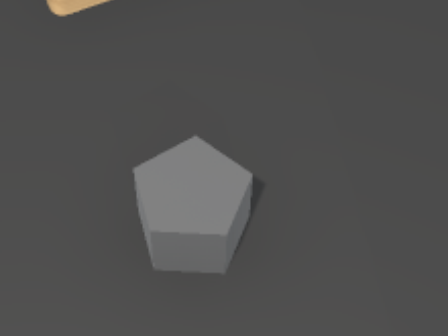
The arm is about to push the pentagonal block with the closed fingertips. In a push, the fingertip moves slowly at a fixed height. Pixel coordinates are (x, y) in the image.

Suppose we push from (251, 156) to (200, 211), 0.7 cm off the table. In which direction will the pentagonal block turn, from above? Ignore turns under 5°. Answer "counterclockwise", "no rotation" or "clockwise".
no rotation
